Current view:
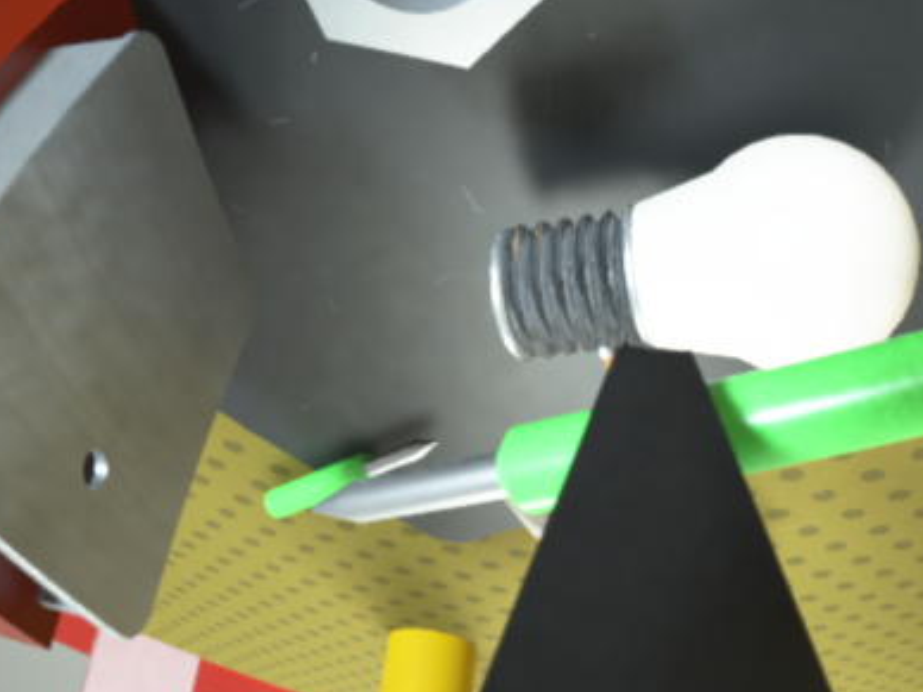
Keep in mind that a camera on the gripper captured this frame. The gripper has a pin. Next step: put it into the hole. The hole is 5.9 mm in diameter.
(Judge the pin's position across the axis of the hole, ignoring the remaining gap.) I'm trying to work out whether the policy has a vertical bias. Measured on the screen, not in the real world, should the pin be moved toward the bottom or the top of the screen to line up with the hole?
Top
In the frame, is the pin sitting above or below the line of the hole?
Below
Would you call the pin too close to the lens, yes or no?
No
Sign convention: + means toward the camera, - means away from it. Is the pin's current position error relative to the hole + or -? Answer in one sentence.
The error is -.
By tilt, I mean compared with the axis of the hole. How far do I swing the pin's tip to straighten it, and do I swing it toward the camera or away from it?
21°, toward the camera
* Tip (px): [313, 509]
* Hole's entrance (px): [95, 469]
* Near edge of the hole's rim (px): [83, 467]
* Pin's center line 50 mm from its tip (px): [674, 439]
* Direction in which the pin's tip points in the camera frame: [-0.93, 0.24, 0.27]
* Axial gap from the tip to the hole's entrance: 35.0 mm
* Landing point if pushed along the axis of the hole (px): [103, 481]
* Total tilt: 24°
